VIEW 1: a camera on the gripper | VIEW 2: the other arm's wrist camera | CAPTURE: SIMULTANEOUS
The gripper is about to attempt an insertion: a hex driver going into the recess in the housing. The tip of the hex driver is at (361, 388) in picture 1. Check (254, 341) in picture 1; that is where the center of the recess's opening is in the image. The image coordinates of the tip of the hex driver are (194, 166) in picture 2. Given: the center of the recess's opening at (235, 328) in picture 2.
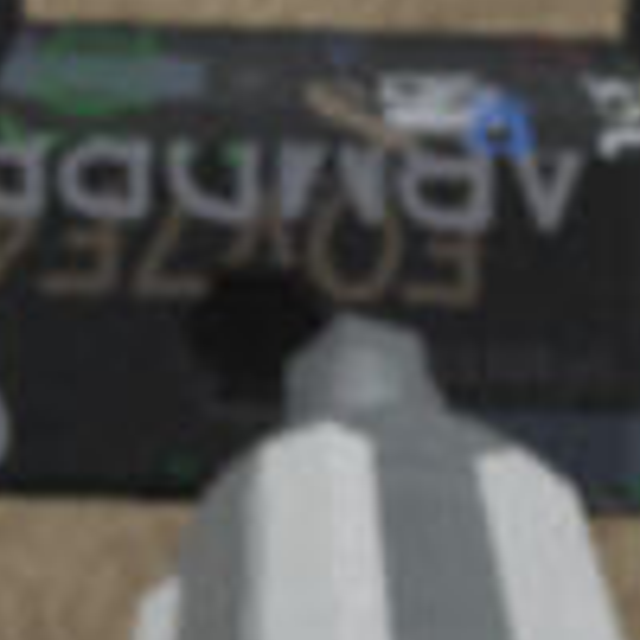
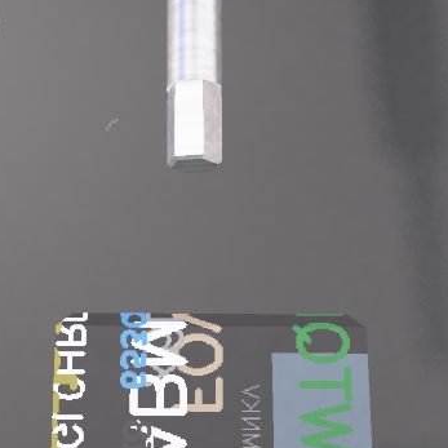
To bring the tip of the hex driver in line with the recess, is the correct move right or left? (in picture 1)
left
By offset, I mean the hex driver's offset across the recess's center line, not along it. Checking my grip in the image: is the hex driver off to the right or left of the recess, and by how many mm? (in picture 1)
Right, 5 mm
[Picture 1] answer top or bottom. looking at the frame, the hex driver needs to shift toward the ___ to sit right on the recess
bottom
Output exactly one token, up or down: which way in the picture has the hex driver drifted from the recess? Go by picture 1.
up
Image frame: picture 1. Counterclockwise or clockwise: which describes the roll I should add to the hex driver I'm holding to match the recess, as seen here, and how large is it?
Counterclockwise, 14.3°.
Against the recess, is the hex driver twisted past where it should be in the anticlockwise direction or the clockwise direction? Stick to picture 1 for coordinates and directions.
clockwise
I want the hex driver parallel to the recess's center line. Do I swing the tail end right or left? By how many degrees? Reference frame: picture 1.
0.0°
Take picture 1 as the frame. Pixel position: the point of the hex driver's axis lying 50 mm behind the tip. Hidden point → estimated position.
(385, 632)
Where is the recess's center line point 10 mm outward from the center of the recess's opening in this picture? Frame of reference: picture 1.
(253, 376)
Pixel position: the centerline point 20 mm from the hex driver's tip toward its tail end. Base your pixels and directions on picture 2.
(194, 16)
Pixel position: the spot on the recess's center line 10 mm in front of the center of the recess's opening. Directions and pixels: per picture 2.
(234, 246)
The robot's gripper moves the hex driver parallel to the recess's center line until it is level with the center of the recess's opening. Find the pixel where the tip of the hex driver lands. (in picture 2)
(194, 326)
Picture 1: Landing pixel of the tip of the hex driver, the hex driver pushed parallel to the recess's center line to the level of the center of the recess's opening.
(354, 318)
